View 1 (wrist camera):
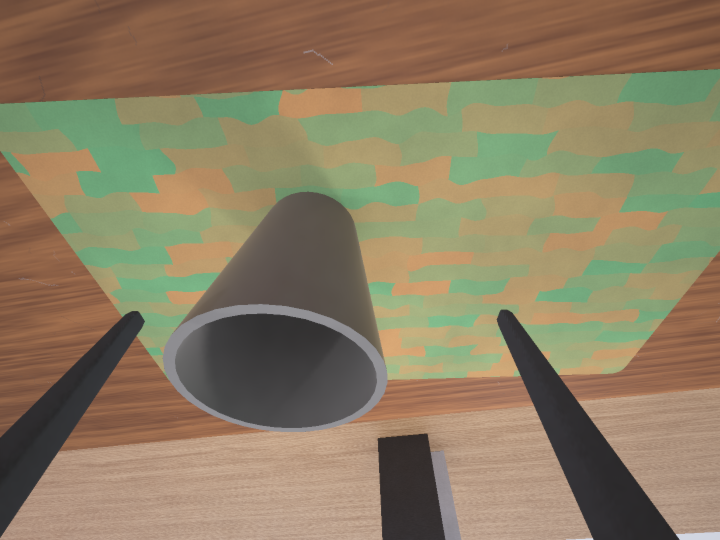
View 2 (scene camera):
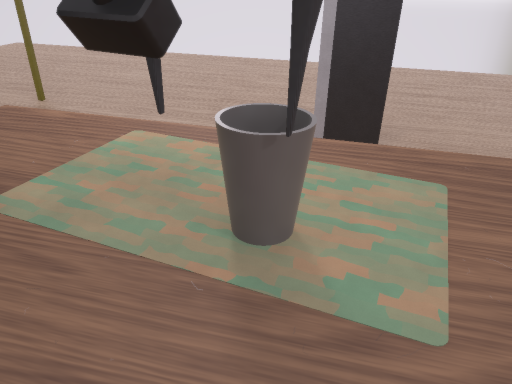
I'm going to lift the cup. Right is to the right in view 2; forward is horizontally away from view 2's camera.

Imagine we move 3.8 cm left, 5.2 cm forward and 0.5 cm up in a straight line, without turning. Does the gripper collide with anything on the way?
No.
